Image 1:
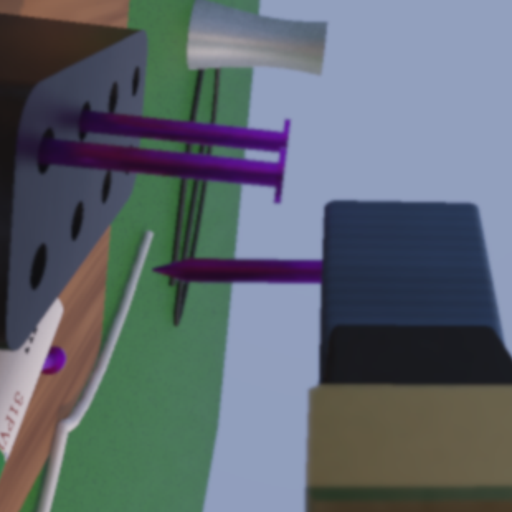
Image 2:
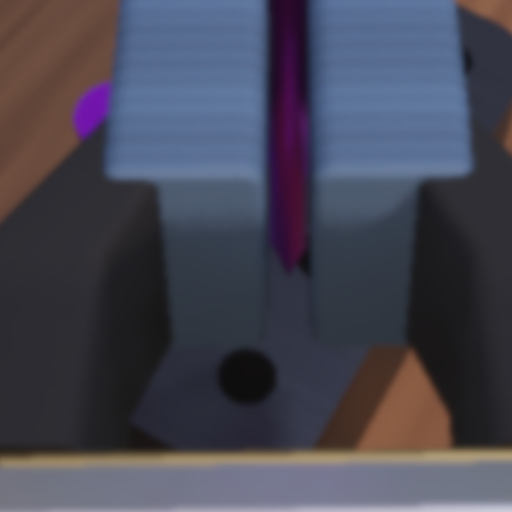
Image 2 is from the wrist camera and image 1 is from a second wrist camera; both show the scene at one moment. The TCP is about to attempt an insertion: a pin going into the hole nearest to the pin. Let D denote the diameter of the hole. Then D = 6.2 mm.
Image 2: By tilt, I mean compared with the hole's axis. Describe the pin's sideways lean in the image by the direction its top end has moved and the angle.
Left, 5°

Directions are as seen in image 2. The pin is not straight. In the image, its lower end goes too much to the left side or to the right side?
right

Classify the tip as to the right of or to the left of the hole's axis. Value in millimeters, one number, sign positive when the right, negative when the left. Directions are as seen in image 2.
3

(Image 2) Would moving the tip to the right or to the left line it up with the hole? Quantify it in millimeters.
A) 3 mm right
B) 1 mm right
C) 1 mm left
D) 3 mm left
D

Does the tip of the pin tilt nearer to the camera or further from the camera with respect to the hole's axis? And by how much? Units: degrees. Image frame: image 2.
1° nearer

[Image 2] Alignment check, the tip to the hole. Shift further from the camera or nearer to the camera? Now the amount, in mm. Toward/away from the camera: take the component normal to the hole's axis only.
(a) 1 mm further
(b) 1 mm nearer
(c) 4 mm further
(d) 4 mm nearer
d

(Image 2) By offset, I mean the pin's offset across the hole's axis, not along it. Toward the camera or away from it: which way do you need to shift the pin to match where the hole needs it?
Toward

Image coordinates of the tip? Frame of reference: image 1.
(152, 269)

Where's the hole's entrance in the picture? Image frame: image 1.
(38, 266)

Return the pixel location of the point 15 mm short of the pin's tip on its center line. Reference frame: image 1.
(258, 271)

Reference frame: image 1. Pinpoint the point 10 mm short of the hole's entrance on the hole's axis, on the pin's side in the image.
(114, 273)

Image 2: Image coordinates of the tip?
(288, 272)

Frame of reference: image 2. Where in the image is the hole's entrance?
(247, 376)

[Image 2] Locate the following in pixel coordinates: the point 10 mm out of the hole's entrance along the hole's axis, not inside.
(254, 324)

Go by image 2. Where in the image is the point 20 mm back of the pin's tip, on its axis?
(288, 142)

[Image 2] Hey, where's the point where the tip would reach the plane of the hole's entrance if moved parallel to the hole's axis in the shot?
(276, 348)

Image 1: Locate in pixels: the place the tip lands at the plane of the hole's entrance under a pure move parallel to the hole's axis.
(49, 260)

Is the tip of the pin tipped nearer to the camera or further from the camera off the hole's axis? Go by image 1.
further

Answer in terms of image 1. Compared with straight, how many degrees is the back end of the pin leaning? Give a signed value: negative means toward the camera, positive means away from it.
-3°
